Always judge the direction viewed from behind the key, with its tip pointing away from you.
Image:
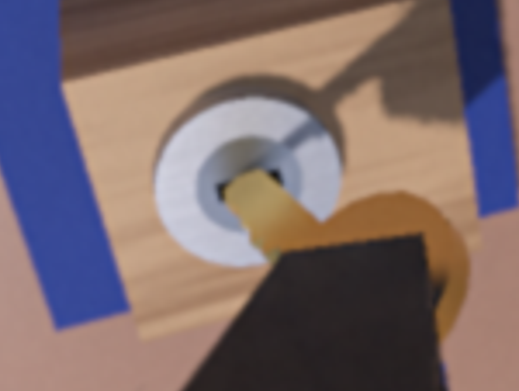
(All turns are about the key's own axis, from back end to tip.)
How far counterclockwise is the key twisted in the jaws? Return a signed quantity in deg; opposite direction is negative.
29
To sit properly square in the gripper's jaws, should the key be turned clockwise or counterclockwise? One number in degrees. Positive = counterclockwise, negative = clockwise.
-29
